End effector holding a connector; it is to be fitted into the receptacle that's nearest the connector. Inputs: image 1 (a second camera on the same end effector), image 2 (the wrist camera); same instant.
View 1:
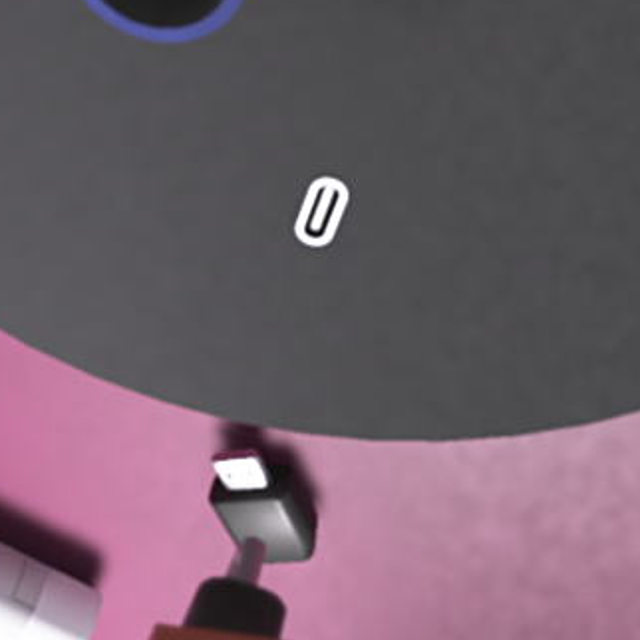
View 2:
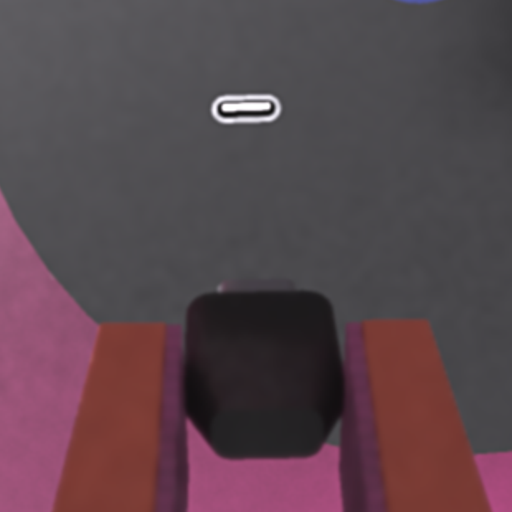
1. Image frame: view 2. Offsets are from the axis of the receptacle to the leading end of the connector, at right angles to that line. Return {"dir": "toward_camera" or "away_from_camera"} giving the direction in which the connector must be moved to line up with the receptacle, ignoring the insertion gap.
{"dir": "toward_camera"}
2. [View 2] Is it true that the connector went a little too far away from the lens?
Yes
